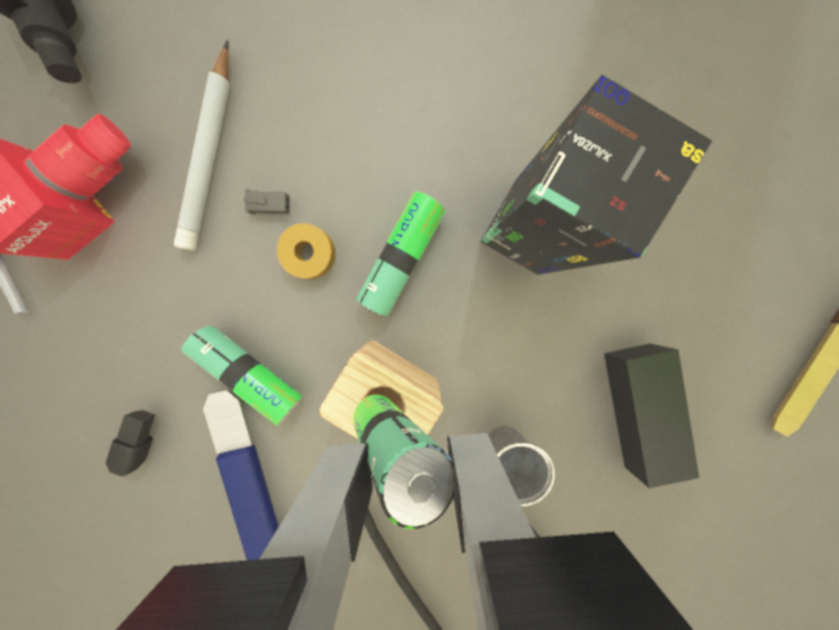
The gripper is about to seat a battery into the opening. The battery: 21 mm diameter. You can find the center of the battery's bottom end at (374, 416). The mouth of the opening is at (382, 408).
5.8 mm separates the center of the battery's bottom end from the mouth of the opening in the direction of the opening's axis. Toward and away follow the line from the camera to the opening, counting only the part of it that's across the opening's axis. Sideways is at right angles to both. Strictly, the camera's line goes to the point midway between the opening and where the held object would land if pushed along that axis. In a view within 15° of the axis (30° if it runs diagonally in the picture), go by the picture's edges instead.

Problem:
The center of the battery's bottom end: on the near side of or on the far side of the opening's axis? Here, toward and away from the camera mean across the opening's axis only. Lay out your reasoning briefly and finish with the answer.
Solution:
Tip at (374, 416), opening at (382, 408)
Gap along the axis ≈ 5.8 mm
Pushed straight in, it lands at (376, 412)
Its miss has a component of 5.9 px to the far side
Scale that way ≈ 1.93 px/mm
Offset = 5.9 / 1.93 = 3.1 mm
=> far side

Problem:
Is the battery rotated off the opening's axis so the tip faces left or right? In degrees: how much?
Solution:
left, 15 deg

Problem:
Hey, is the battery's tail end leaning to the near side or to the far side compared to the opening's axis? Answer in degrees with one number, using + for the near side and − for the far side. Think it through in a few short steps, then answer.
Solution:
Tip at (374, 416)
50 mm back along its center line: (400, 456)
If it were straight, that would be at (348, 484)
The difference has a component of 38.0 px to the near side
At about 3.03 px/mm, that's 38.0 / 3.03 = 12.5 mm
Its tail end leans asin(12.5 / 50) = 14° that way, so its tip points to the far side
=> 14
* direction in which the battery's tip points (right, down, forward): [-0.31, 0.08, 0.95]
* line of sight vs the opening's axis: 23 deg
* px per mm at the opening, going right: 2.0
